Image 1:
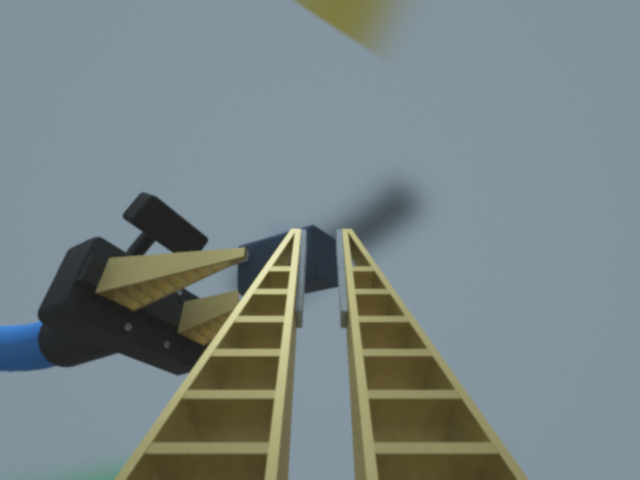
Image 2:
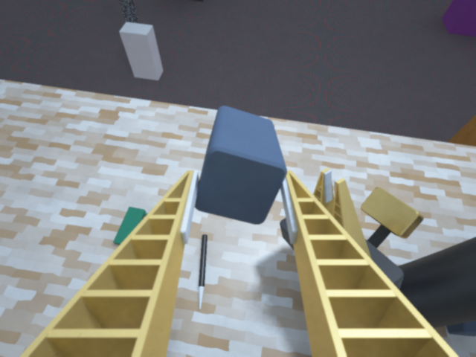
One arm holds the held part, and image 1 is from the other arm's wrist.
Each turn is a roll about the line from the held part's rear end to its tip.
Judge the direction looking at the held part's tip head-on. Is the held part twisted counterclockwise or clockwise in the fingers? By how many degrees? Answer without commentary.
17 degrees counterclockwise
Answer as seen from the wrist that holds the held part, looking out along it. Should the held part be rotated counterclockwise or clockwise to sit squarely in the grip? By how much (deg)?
17 degrees counterclockwise
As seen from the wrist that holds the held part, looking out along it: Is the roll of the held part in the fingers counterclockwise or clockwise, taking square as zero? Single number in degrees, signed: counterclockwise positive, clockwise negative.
-17
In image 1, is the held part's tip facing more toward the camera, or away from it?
toward
